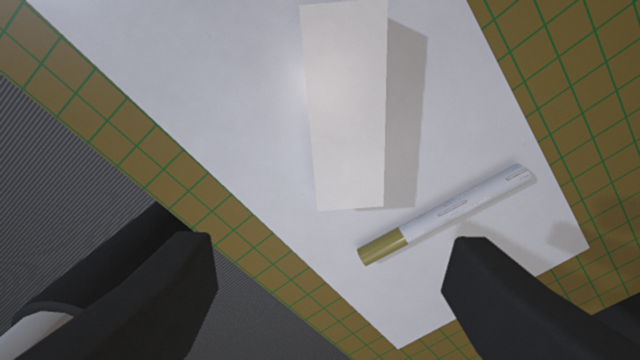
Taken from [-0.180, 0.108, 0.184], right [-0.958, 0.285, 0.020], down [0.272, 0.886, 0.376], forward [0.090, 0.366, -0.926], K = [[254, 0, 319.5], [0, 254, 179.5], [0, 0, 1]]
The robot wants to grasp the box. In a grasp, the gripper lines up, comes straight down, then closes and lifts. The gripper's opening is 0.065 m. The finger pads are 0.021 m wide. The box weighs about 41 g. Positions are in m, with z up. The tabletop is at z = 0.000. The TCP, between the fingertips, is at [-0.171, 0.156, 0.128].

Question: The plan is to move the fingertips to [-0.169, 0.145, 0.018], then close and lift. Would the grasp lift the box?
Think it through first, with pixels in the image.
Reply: Open fingertips: [265, 137] and [363, 140]
Their height above the table: 0.018 m
Way in: a finger hits the box at [377, 160].
Answer: No.

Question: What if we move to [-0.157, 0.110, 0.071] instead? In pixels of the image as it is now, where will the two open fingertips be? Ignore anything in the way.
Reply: [183, 94] and [339, 99]

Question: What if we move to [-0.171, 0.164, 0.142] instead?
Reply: [208, 329] and [477, 331]

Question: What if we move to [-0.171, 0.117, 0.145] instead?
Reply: [66, 145] and [472, 156]

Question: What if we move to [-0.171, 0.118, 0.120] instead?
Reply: [158, 125] and [418, 133]
